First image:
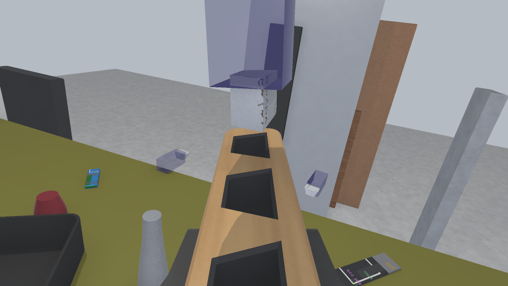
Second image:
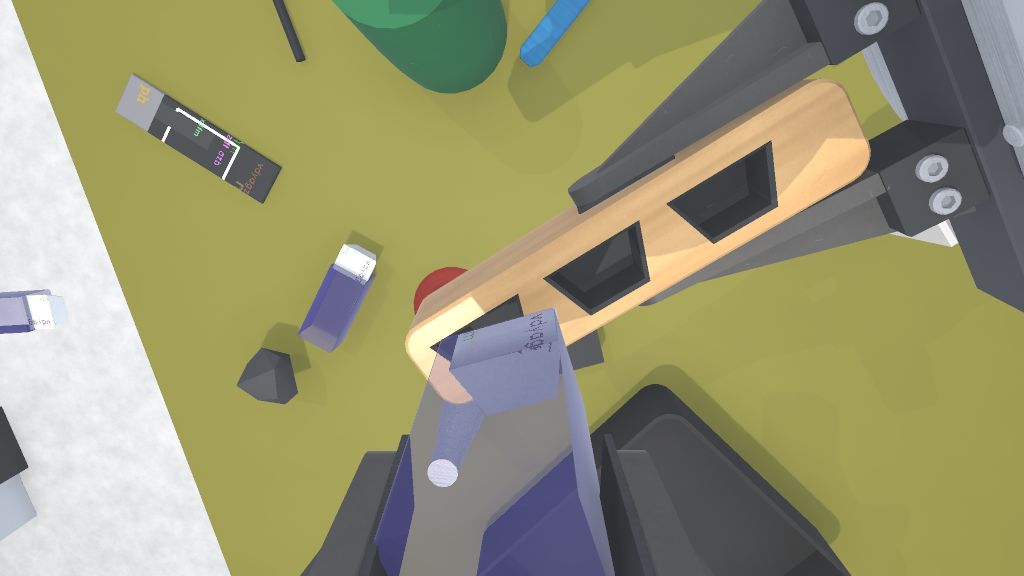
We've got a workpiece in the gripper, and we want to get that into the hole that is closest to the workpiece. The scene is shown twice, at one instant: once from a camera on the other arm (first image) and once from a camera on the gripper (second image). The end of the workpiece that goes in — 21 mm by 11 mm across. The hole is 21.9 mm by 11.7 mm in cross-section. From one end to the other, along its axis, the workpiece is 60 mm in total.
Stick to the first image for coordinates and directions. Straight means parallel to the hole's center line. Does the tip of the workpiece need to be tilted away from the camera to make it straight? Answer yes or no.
yes

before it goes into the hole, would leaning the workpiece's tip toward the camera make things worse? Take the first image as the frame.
yes

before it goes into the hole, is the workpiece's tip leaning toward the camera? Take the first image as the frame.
yes

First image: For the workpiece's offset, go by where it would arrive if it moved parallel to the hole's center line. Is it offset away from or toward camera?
Toward

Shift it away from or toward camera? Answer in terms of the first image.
Away

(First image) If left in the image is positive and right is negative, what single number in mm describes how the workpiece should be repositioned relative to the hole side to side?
+1.3 mm

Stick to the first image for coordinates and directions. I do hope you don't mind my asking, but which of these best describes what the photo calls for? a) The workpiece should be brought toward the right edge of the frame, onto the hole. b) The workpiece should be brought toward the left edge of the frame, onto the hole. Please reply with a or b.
b
